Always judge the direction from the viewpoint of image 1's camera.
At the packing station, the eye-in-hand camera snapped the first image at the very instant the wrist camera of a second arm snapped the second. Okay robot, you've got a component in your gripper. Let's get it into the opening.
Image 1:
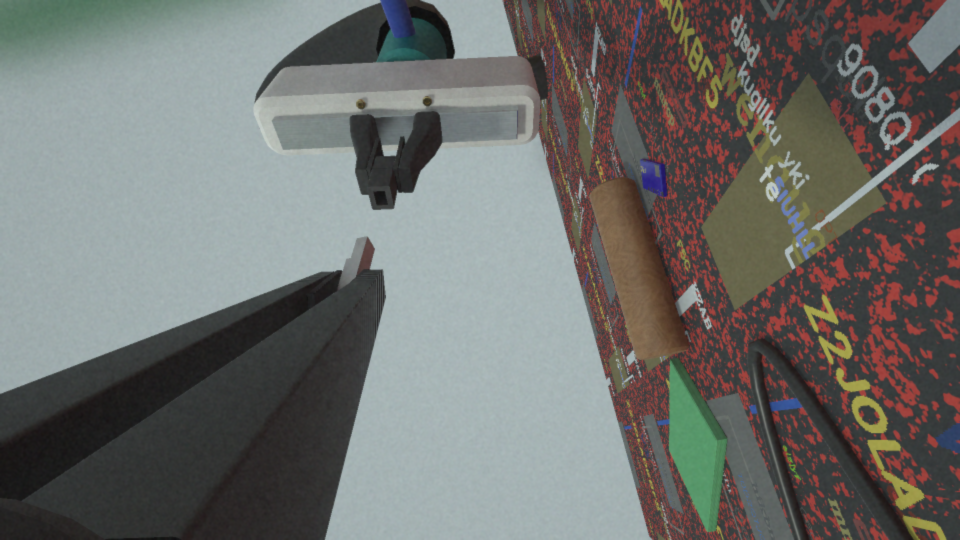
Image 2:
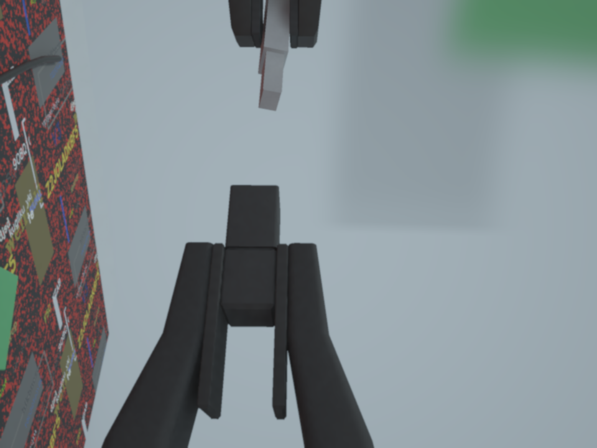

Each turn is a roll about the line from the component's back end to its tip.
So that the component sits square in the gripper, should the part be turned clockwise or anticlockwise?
clockwise

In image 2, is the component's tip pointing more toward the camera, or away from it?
toward
